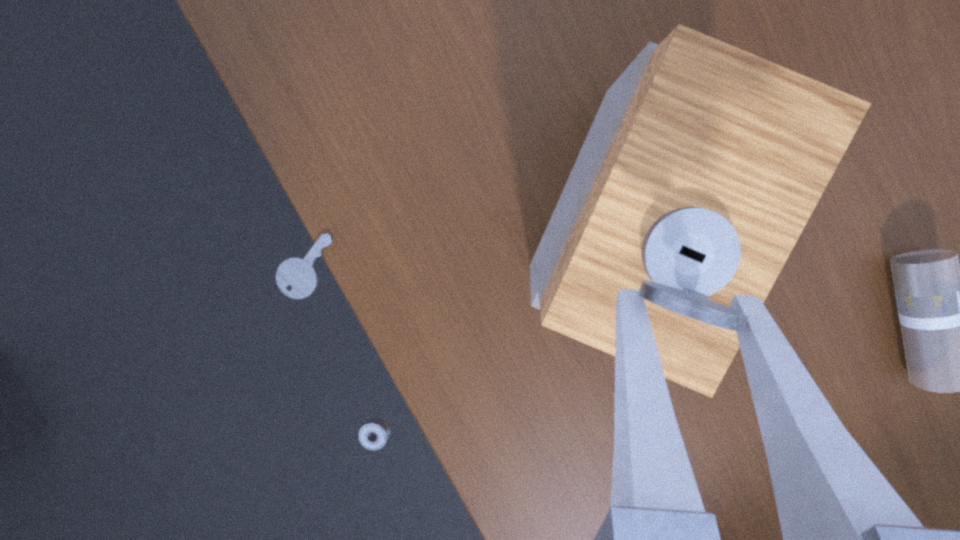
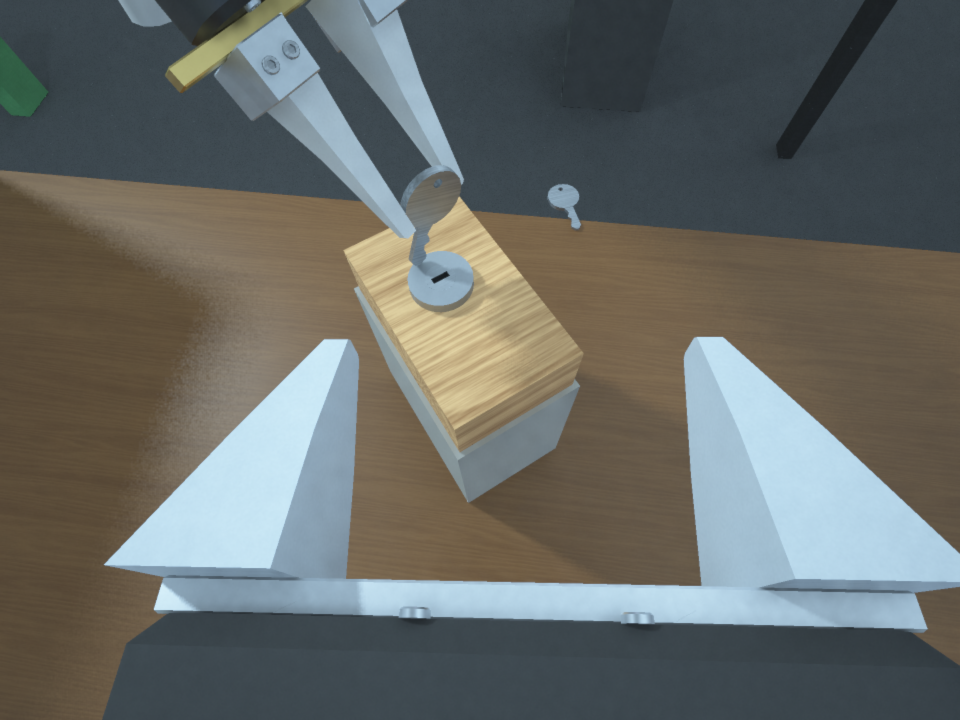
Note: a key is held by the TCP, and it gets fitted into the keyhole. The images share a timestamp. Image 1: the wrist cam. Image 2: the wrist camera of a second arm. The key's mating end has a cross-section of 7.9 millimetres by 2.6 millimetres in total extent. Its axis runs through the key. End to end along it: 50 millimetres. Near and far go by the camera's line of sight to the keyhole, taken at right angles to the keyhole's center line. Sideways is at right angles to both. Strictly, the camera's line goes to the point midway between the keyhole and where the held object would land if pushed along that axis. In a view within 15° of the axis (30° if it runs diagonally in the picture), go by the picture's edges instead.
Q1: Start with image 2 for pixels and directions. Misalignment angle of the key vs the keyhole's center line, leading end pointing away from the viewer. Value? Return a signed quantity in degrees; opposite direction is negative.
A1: -7

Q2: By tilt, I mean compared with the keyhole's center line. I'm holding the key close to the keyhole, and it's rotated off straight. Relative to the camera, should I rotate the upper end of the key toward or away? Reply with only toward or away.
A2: toward

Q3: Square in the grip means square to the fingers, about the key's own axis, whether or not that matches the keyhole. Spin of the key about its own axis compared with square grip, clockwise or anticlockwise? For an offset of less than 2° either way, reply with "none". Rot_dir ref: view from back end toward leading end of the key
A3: Clockwise

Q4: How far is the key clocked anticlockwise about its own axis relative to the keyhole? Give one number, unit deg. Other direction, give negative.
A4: 6

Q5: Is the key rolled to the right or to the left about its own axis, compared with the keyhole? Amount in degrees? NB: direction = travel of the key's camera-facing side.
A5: Right, 6°

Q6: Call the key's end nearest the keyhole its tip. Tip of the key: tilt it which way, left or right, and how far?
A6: 18° to the right

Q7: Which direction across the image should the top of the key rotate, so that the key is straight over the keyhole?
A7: Left

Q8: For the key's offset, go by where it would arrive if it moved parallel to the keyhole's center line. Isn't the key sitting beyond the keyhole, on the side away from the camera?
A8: Yes

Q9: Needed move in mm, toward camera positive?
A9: 8.9 mm
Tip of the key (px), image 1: [694, 294]
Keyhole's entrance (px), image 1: [692, 254]
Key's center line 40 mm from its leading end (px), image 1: [690, 305]
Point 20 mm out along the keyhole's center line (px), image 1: [714, 263]
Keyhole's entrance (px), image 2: [440, 277]
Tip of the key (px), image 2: [416, 263]
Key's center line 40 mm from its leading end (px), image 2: [433, 189]
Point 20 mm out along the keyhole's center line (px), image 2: [435, 249]
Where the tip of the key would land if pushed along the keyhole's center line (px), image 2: [416, 265]
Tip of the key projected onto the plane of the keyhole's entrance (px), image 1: [693, 294]
